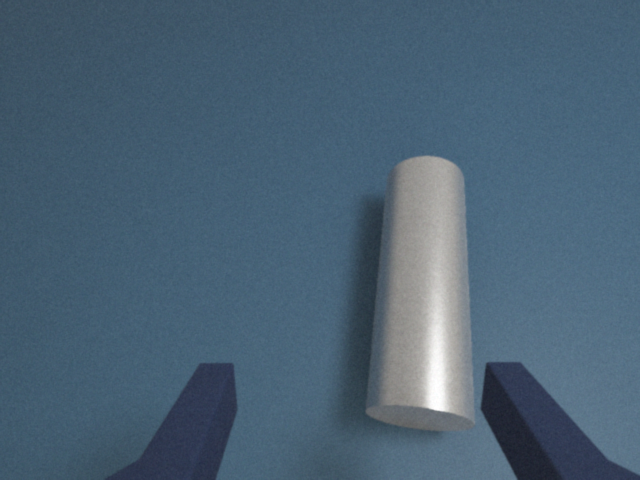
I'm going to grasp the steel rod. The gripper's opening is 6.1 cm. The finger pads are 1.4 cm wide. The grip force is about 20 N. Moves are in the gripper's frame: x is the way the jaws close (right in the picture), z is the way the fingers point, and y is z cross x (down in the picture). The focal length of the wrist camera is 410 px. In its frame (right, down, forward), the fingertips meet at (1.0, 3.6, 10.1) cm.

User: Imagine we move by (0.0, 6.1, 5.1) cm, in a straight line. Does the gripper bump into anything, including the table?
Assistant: Yes.
